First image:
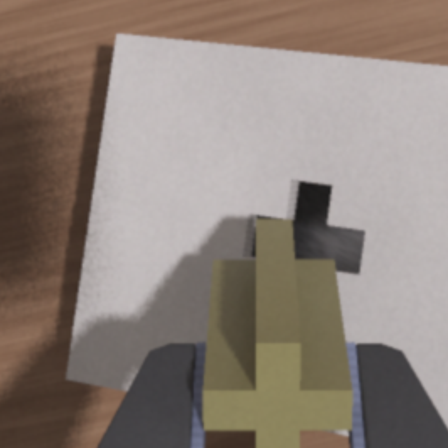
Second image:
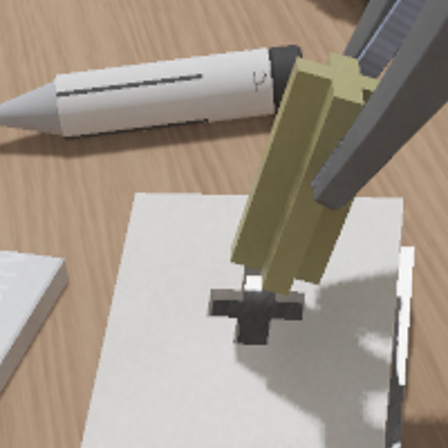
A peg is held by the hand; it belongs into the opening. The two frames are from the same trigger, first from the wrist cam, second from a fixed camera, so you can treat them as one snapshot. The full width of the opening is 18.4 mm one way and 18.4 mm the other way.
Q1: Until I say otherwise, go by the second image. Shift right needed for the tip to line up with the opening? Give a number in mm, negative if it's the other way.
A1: -5

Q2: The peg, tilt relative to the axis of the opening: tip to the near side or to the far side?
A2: Near side

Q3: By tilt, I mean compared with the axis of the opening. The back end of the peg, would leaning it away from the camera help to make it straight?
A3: No

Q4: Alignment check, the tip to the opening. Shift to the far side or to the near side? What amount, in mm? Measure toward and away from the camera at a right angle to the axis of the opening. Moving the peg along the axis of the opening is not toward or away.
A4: 1 mm to the far side

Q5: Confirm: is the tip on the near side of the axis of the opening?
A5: Yes

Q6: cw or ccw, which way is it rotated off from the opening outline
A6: ccw

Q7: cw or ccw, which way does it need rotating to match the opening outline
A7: cw
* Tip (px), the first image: (273, 275)
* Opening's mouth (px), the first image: (303, 243)
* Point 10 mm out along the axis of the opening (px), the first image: (281, 242)
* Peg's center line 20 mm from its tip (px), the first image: (275, 339)
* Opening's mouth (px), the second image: (255, 304)
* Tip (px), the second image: (274, 266)
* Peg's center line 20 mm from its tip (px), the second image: (310, 172)
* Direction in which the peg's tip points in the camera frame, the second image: [-0.26, 0.74, 0.62]
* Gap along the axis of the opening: 12 mm
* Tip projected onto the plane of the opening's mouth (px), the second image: (280, 304)
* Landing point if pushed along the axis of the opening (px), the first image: (300, 275)

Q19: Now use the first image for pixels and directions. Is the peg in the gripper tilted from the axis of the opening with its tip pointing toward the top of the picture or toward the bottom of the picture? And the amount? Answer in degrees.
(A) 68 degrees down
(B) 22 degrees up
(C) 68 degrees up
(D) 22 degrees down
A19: B

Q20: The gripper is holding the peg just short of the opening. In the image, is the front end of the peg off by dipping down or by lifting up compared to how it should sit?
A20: up
